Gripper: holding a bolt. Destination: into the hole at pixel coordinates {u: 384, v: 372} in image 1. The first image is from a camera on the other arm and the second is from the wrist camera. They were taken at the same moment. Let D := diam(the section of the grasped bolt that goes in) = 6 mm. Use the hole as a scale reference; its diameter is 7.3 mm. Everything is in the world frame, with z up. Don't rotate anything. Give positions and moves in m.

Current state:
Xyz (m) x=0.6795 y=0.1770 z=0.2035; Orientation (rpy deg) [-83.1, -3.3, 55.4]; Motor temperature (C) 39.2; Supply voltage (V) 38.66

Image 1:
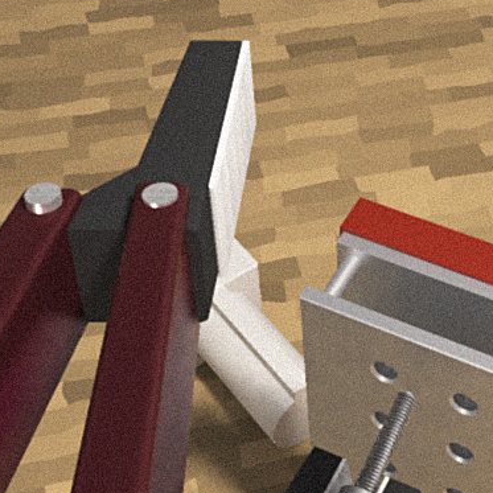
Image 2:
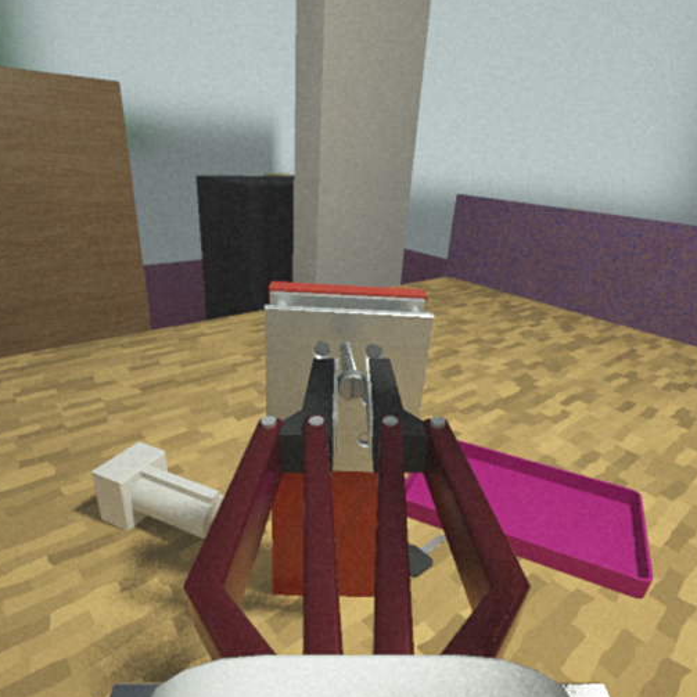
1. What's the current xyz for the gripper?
x=0.6795 y=0.1770 z=0.2035
